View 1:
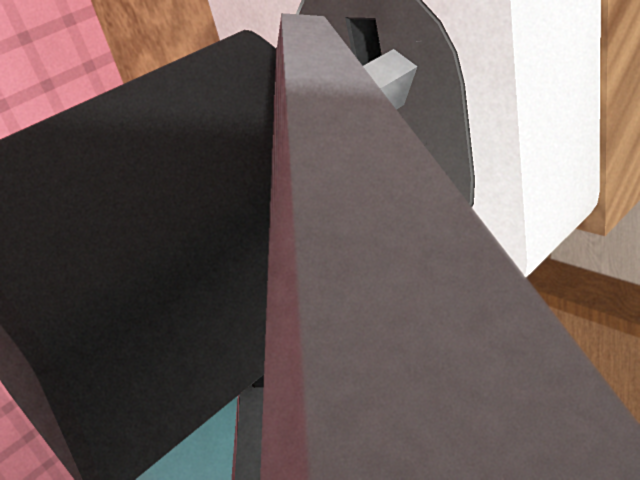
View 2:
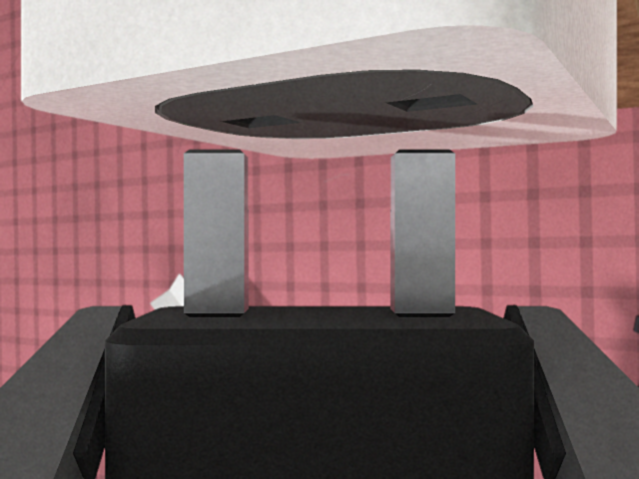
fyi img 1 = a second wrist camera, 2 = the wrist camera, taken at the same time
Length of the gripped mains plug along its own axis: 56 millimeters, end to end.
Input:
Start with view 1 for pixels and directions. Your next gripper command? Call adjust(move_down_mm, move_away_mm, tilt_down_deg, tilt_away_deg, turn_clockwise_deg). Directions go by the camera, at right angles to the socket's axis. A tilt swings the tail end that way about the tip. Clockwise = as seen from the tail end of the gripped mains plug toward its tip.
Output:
adjust(-2.6, 4.1, 0, 0, -30)
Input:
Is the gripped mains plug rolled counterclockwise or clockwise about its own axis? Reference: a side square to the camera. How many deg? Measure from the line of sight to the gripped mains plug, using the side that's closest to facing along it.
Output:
28 degrees counterclockwise
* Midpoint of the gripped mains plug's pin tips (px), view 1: (381, 136)
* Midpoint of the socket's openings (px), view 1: (378, 117)
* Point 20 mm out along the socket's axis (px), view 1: (281, 178)
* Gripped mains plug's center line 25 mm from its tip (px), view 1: (248, 223)
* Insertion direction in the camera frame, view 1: [0.70, -0.50, 0.51]
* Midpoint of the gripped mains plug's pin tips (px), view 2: (319, 150)
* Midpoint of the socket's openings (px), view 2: (340, 113)
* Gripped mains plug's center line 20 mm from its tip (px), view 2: (319, 337)
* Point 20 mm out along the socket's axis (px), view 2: (340, 289)
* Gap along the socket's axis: 5 mm
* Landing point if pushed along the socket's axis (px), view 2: (319, 105)
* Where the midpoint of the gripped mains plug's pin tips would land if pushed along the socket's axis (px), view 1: (403, 122)
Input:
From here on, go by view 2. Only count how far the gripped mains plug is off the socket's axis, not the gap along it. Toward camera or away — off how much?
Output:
4 mm toward the camera.
